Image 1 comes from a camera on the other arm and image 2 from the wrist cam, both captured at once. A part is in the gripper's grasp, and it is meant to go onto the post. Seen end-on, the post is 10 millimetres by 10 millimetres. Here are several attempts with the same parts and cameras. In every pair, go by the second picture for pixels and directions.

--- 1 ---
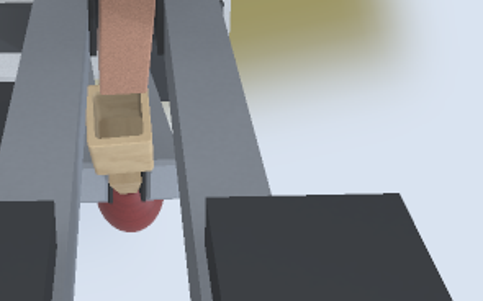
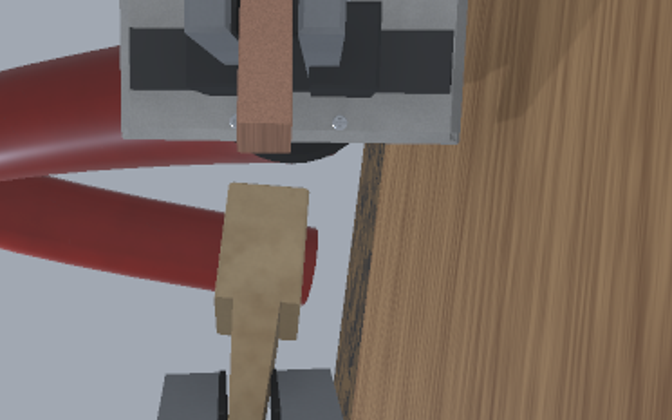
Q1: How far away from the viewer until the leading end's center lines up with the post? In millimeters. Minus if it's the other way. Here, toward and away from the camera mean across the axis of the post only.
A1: -3.6

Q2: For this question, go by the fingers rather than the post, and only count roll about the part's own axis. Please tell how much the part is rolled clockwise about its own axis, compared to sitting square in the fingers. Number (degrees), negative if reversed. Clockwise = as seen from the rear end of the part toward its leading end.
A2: 1

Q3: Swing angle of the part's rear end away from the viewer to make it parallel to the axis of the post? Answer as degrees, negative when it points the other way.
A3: 6
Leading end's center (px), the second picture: x=268, y=206
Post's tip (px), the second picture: x=264, y=138

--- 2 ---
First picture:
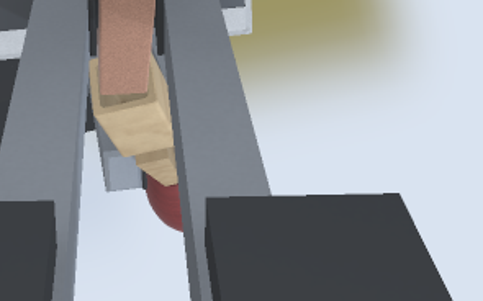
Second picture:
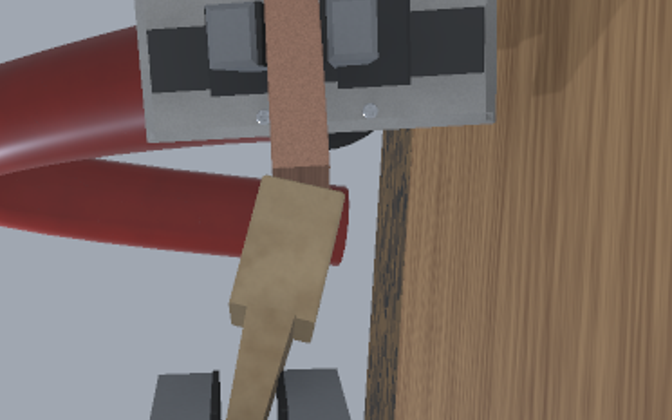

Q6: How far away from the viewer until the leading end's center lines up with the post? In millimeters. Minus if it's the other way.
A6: 0.1

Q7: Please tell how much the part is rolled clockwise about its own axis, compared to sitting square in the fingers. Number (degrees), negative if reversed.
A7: -1

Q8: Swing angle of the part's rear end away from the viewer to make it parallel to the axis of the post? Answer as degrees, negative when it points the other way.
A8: -1
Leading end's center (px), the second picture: x=302, y=199
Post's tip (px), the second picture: x=301, y=179
